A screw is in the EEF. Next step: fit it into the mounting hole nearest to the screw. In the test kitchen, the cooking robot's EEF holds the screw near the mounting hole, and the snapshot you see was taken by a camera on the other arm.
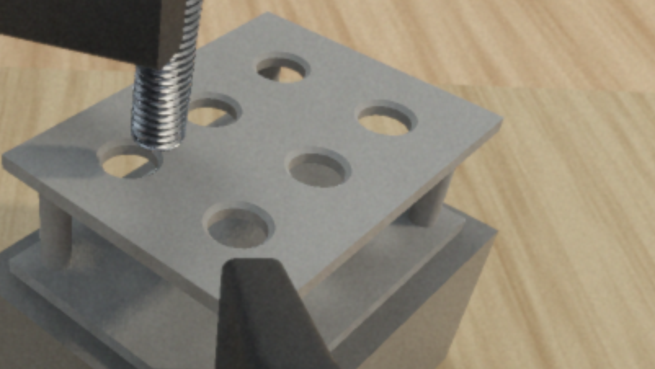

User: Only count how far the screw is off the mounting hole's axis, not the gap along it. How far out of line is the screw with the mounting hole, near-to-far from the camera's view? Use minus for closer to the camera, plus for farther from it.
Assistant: -2 mm

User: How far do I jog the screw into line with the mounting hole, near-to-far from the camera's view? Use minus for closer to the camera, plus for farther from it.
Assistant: +2 mm

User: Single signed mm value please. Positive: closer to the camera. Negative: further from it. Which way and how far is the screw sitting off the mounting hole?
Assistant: 2

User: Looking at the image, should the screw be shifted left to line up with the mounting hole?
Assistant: Yes

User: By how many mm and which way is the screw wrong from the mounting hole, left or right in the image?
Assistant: 4 mm right

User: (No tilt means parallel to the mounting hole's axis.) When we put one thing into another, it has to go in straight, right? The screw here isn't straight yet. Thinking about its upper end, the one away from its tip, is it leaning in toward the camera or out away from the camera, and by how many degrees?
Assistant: In toward the camera, 7 degrees.

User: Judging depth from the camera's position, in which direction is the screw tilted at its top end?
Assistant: Toward the camera's position

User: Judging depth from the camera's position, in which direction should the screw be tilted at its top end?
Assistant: Away from the camera's position
